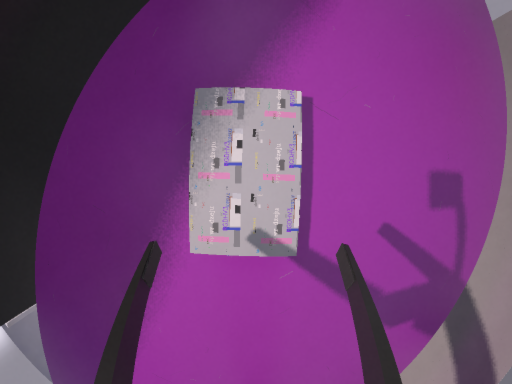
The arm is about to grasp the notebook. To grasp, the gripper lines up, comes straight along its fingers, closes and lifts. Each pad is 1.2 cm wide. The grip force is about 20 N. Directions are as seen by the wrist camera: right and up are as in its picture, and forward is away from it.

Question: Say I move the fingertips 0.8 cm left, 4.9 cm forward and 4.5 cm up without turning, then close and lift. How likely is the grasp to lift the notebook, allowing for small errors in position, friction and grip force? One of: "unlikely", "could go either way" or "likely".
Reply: could go either way

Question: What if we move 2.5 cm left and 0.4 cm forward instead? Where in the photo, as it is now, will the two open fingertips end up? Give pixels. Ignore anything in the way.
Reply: [129, 241] and [296, 249]

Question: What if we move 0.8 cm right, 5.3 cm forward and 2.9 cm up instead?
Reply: [196, 195] and [324, 197]

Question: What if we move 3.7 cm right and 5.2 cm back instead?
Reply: [194, 293] and [446, 266]

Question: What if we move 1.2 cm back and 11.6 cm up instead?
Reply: [163, 53] and [336, 56]

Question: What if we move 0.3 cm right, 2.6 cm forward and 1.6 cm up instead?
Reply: [178, 215] and [329, 217]

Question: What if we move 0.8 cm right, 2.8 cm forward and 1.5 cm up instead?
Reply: [186, 216] and [335, 218]

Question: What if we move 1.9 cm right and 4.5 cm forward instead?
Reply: [207, 233] and [338, 233]
